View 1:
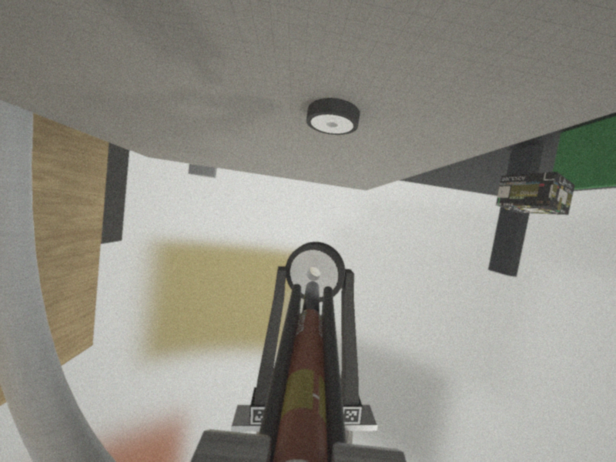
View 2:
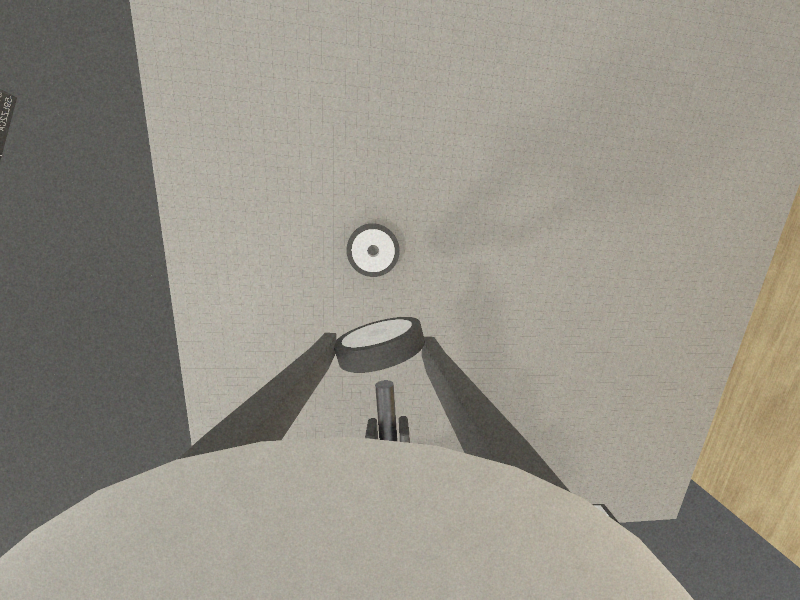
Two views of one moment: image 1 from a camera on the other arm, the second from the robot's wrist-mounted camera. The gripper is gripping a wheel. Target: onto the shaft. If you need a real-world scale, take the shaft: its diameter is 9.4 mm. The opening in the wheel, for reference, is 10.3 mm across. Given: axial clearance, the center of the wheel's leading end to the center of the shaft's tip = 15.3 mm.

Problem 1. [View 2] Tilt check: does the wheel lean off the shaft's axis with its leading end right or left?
Right
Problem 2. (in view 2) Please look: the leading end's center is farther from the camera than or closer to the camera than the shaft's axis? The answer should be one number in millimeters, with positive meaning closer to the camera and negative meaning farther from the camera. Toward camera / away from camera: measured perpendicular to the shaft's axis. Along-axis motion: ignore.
-4.3
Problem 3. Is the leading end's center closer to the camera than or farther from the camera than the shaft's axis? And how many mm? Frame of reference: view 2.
Farther, 4.3 mm
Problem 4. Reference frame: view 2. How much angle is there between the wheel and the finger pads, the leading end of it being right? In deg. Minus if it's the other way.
17
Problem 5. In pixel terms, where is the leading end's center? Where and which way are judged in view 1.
(313, 274)
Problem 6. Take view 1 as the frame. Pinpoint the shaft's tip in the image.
(312, 287)
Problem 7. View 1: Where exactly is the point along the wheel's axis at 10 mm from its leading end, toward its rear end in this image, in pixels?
(316, 269)
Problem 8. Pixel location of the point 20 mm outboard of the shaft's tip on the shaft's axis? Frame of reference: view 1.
(313, 277)
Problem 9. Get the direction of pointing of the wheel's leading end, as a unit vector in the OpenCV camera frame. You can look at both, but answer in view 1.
[-0.23, 0.13, -0.96]
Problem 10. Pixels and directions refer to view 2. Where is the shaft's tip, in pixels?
(384, 384)
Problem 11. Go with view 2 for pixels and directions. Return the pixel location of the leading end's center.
(382, 352)
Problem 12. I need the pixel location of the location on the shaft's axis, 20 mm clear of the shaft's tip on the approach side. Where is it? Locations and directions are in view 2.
(381, 346)
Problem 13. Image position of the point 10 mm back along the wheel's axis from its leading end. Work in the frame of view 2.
(377, 334)
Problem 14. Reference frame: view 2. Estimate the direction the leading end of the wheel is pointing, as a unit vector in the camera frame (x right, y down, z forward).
[0.24, 0.95, 0.20]
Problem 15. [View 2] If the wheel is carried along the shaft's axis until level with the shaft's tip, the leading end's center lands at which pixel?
(384, 380)
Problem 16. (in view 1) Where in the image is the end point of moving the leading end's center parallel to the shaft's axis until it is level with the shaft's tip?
(313, 281)
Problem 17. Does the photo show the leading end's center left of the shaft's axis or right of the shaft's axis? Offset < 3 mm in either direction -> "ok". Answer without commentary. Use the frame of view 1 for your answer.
ok
